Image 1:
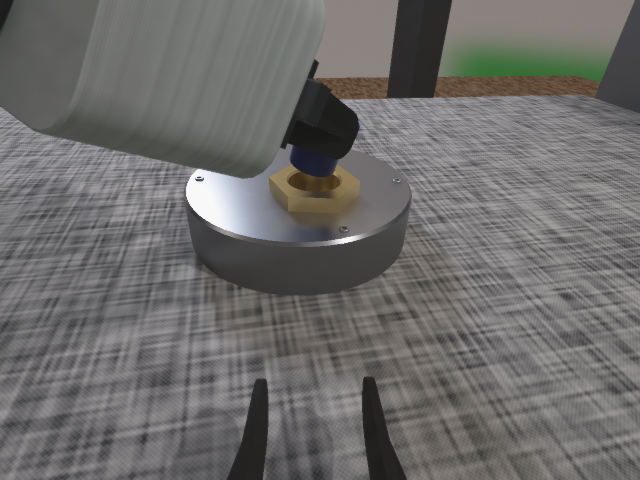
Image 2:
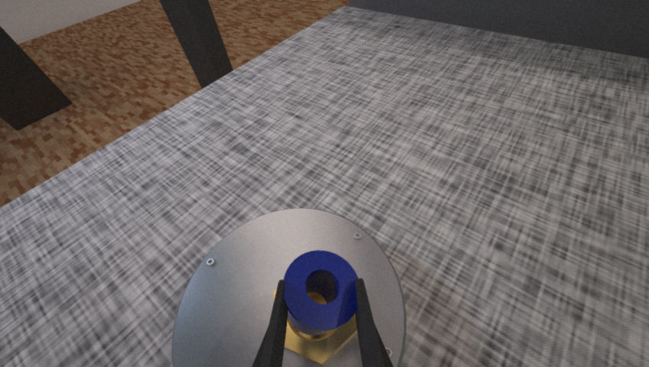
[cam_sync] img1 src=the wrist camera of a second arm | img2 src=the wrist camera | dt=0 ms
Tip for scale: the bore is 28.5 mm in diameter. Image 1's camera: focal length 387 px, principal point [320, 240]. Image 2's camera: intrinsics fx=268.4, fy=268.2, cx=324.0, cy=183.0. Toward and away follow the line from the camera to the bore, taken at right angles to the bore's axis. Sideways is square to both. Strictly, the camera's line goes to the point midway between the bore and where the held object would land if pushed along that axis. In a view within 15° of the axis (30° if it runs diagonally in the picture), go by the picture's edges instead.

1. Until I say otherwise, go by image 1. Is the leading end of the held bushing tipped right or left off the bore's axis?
left

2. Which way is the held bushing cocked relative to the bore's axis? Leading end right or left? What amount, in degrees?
14° left

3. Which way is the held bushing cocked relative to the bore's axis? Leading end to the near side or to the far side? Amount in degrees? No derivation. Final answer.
7° to the far side

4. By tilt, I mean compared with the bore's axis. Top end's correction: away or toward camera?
away

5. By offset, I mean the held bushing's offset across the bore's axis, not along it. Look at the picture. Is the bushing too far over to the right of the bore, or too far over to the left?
left

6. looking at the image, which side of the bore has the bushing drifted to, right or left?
left
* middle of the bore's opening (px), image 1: [314, 179]
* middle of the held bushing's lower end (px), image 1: [312, 163]
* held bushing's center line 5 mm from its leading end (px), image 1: [315, 155]
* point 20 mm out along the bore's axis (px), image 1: [315, 143]
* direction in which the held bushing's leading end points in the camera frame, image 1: [-0.28, 0.72, 0.64]
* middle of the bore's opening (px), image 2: [314, 308]
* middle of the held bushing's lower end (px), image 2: [312, 307]
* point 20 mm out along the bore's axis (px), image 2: [310, 296]
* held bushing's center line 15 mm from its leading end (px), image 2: [317, 296]
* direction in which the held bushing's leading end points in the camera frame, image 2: [-0.19, 0.67, 0.72]
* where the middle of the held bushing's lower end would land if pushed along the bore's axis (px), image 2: [314, 312]
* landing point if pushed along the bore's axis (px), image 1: [312, 180]
